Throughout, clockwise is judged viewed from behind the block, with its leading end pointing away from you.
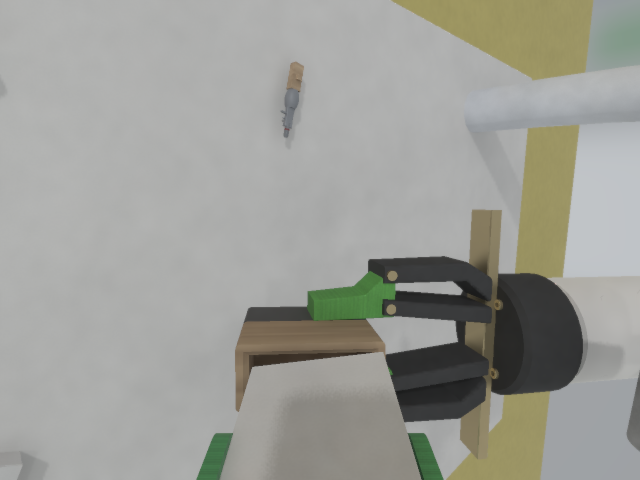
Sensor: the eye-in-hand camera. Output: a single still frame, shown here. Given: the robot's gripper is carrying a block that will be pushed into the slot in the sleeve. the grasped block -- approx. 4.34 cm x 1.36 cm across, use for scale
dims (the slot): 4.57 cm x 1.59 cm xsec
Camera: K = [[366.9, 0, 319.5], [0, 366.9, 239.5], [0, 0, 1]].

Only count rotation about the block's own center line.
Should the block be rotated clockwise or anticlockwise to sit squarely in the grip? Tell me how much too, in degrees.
clockwise, 8°
